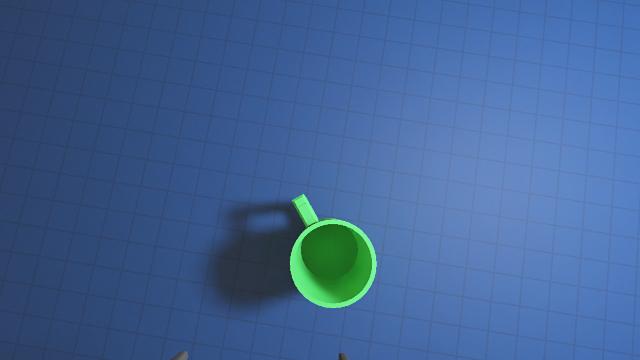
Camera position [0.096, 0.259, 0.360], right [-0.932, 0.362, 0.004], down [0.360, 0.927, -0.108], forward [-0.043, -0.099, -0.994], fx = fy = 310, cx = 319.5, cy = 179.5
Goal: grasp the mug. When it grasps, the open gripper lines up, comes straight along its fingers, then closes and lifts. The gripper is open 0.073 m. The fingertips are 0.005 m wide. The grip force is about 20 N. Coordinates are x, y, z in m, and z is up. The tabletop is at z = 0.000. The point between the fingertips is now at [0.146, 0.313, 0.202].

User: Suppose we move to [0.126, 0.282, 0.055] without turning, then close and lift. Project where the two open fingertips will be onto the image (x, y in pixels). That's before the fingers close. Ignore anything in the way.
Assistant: [260, 246] and [335, 248]

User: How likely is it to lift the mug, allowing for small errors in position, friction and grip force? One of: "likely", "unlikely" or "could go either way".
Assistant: likely

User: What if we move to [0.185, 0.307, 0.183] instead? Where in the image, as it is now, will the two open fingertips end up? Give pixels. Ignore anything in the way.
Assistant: [128, 357] and [264, 359]

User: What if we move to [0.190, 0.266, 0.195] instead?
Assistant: [82, 291] and [224, 293]

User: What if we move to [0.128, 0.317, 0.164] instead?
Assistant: [243, 322] and [364, 324]
